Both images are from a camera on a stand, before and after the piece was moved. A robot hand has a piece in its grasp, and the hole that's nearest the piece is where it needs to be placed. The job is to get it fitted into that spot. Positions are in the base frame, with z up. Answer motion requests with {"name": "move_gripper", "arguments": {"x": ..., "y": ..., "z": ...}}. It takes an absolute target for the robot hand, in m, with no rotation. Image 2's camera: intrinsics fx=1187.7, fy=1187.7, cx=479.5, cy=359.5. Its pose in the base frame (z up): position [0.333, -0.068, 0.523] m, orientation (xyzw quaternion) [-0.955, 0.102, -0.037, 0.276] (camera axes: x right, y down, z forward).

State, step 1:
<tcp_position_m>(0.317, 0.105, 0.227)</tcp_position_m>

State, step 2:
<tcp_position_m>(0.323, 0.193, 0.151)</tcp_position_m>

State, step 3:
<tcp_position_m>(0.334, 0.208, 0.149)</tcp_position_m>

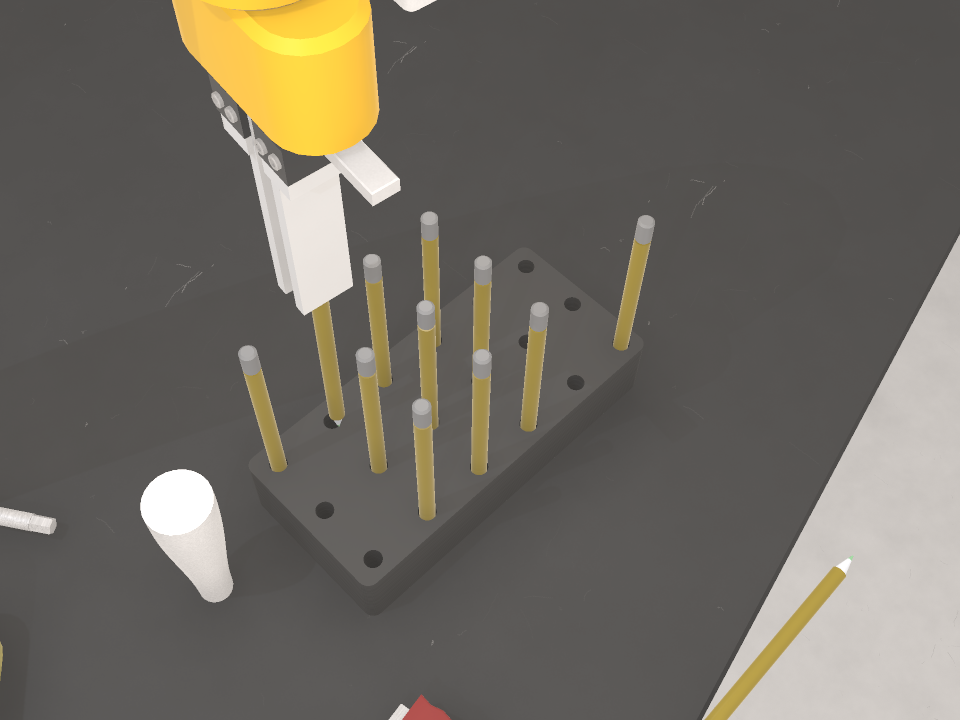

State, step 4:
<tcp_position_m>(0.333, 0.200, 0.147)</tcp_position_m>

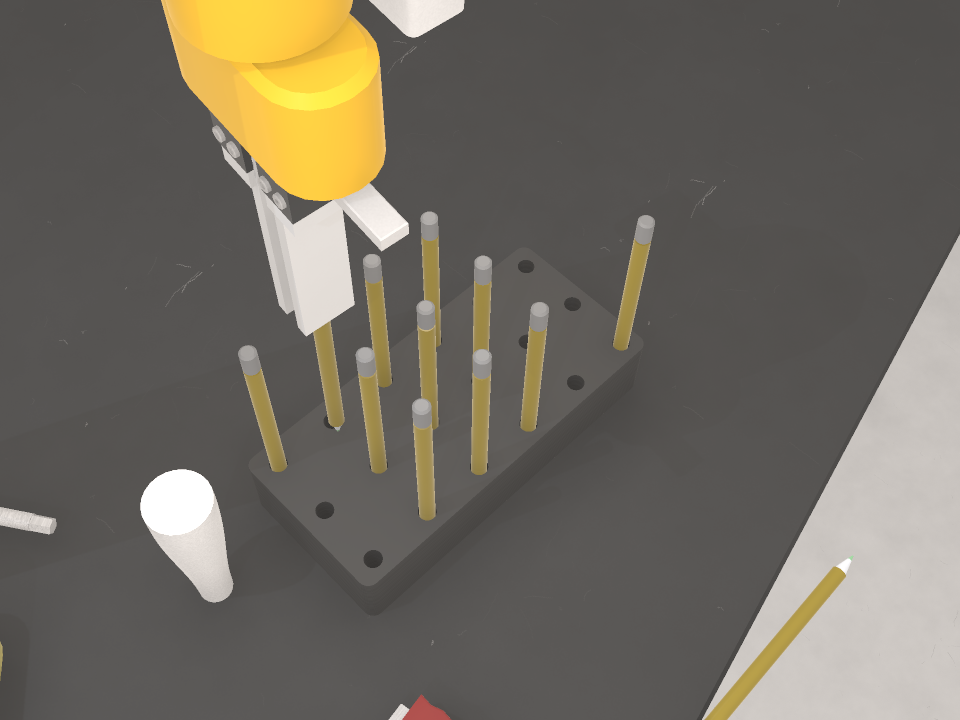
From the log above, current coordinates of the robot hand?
(0.333, 0.200, 0.147)
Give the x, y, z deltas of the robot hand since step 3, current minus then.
(-0.001, -0.008, -0.002)
